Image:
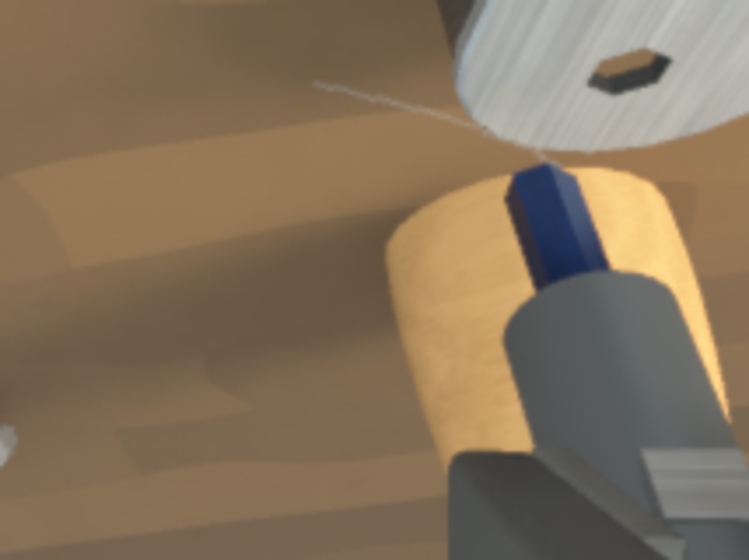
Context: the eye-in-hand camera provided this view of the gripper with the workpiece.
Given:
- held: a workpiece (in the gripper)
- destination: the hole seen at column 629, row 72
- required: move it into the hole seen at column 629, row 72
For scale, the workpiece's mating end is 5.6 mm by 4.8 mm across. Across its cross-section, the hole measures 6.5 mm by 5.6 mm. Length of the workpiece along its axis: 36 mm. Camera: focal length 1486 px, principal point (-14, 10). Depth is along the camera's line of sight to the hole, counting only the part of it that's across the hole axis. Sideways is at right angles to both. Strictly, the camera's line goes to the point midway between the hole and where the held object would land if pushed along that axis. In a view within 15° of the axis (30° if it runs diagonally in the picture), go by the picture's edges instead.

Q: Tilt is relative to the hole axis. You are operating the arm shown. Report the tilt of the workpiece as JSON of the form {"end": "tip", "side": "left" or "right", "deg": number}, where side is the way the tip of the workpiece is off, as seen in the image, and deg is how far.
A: {"end": "tip", "side": "left", "deg": 3}
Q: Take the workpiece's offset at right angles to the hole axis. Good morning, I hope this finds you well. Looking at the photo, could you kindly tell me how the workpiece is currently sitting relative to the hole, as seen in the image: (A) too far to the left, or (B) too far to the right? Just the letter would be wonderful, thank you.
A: A
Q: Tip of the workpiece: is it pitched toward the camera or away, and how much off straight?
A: Away, 11°
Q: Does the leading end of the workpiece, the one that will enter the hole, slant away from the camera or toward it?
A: away
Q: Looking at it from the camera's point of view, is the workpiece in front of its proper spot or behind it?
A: behind
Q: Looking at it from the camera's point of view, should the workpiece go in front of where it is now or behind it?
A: front
